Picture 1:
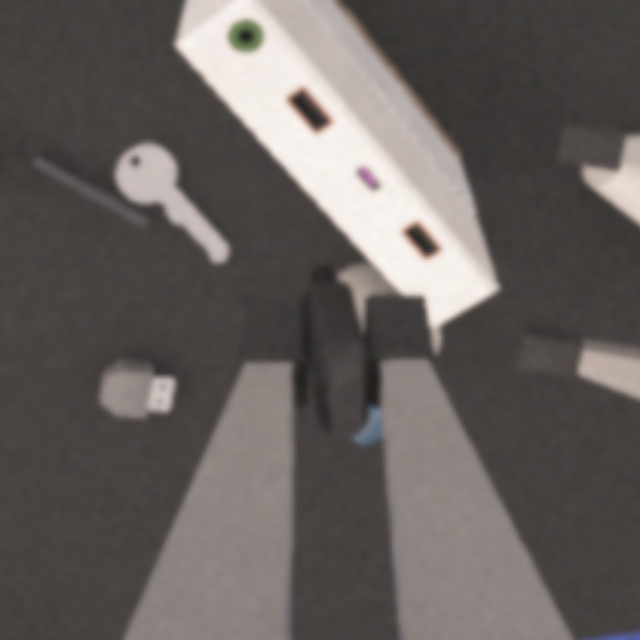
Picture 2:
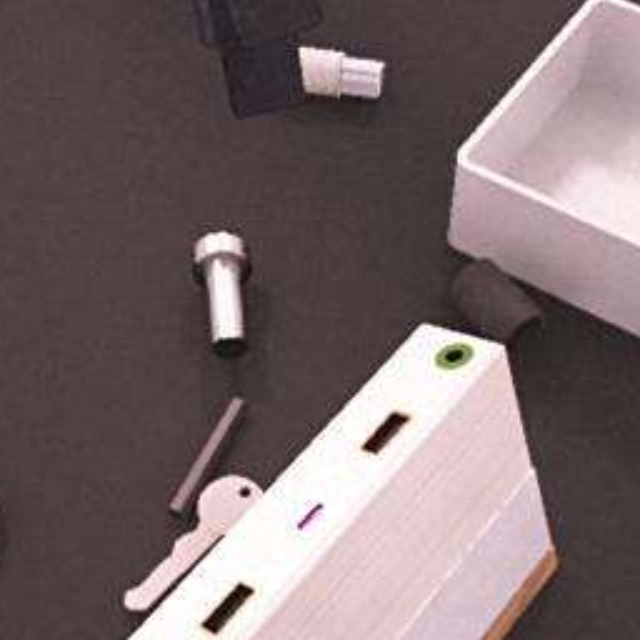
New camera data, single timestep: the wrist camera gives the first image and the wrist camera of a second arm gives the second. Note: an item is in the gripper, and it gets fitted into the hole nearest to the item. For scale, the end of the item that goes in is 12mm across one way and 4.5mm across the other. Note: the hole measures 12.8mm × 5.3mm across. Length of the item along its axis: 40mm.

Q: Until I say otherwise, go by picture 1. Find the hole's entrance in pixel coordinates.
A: (309, 110)
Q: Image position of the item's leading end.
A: (324, 292)
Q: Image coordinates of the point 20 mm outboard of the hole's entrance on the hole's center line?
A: (312, 148)
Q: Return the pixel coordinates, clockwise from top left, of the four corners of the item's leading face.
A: (311, 265), (335, 264), (337, 318), (314, 320)
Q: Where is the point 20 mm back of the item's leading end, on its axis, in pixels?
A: (334, 345)
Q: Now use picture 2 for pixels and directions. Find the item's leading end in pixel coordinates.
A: (269, 106)
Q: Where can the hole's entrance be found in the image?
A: (385, 433)
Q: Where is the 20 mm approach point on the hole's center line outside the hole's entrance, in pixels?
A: (360, 366)
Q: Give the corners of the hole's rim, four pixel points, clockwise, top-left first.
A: (393, 411), (411, 417), (376, 455), (359, 449)
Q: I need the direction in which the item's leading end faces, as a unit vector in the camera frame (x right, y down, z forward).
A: [0.11, 0.65, 0.75]
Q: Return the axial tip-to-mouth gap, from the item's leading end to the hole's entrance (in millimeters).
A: 77 mm
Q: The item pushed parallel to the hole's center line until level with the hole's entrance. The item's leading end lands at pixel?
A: (389, 432)
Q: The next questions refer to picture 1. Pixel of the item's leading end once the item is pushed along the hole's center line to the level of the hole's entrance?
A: (311, 107)
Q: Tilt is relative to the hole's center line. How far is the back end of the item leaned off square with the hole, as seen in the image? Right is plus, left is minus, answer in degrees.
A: 3°
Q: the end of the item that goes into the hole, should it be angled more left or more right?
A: right
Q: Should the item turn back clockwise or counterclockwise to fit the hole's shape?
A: counterclockwise
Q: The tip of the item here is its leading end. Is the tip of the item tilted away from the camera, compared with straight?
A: Yes
